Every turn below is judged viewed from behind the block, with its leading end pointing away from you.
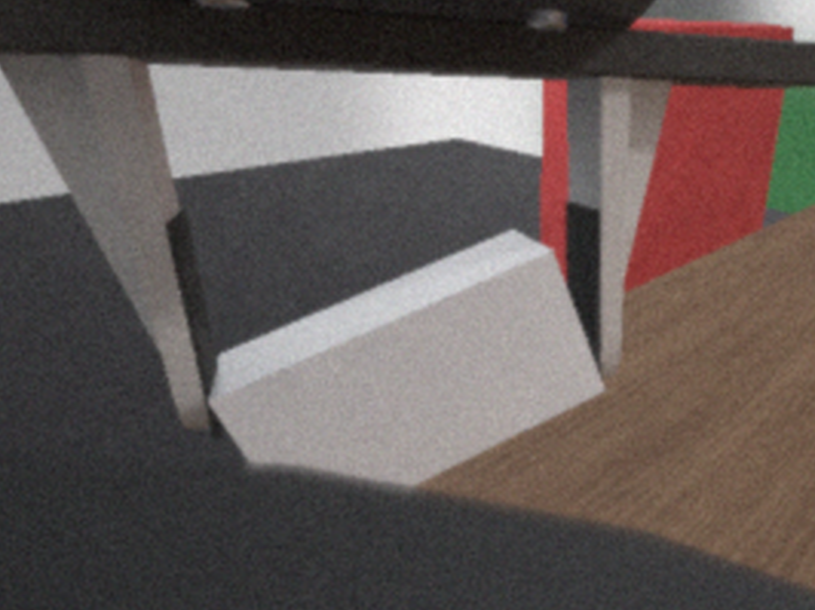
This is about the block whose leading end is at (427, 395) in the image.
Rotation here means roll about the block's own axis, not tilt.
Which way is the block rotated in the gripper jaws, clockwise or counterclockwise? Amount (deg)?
clockwise, 20 deg
